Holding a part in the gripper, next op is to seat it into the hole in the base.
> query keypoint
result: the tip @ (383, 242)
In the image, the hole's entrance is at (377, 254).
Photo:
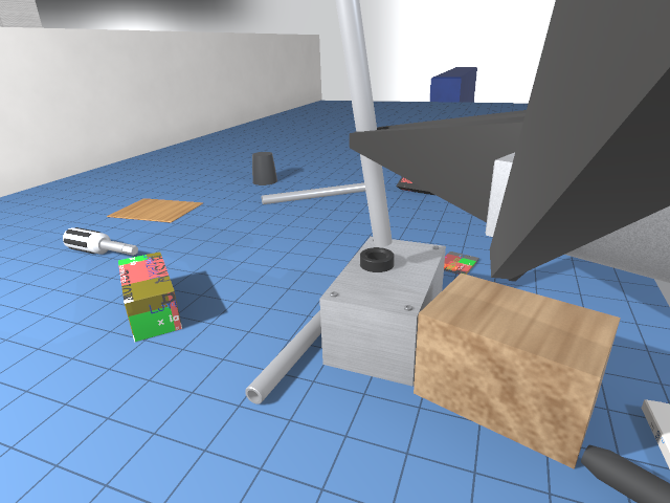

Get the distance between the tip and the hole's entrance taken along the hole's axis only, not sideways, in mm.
9.6
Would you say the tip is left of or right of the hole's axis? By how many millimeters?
3.3 mm right
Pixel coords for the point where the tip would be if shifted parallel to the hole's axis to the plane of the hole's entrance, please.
(382, 257)
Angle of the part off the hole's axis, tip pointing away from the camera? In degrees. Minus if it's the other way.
5
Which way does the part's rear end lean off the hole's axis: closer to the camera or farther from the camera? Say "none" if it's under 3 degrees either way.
closer
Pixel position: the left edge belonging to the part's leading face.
(374, 243)
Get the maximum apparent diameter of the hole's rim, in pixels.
20
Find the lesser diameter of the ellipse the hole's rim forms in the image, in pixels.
9
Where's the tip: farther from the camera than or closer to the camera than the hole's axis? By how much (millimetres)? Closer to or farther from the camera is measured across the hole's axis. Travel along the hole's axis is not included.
4.4 mm closer
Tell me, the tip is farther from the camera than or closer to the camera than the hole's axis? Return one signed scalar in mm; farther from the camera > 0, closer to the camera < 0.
-4.4
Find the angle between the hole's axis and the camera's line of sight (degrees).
65
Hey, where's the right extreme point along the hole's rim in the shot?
(387, 254)
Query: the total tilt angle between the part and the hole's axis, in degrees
10
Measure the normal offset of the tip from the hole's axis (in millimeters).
5.6
